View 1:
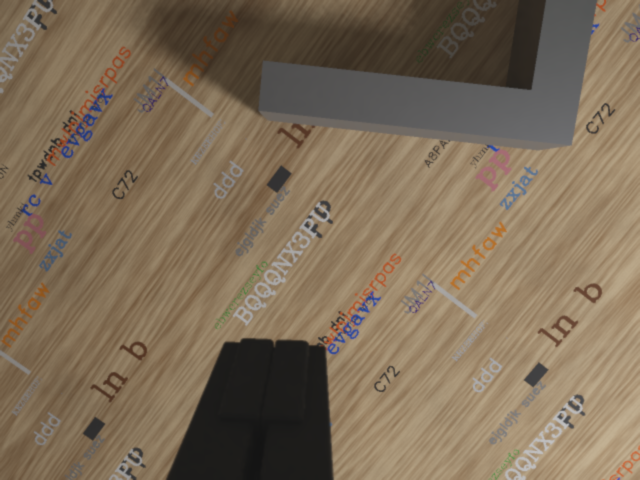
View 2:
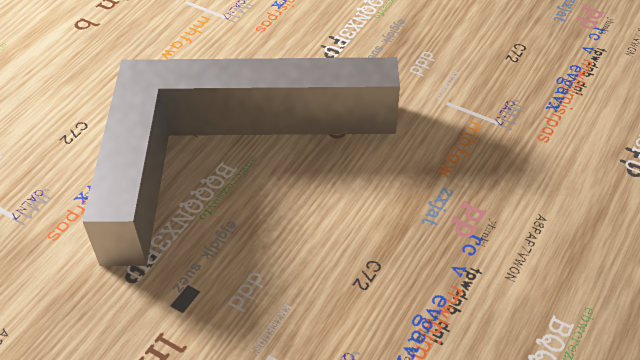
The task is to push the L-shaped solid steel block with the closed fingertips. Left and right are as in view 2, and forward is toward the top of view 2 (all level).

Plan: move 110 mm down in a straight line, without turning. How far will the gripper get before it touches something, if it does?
All the way
